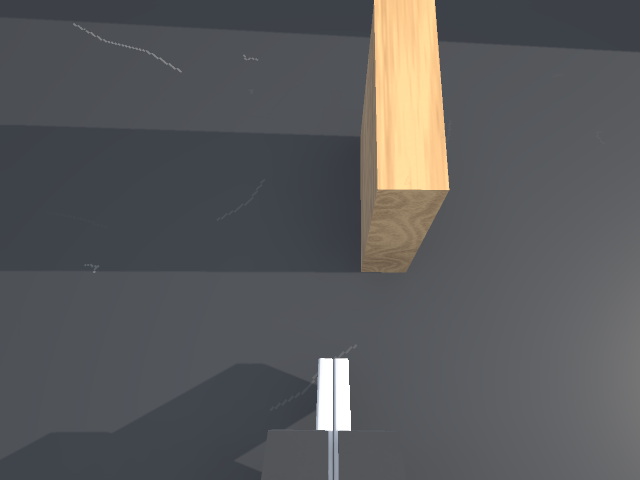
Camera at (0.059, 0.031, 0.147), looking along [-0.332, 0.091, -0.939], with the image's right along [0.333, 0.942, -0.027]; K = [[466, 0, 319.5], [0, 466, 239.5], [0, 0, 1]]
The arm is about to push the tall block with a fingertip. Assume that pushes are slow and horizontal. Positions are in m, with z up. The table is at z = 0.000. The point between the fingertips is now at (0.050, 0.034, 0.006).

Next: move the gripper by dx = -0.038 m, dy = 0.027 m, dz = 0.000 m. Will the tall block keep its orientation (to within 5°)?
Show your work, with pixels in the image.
The push goes from (333, 376) to (372, 232).
In the image, it goes mostly up.
The center of mass is at (392, 156). Projected to the push's height, it's at (383, 193).
The push's line passes through the center of mass.
Pushing up, through the center of mass, slides it with almost no turn.
Answer: Yes.
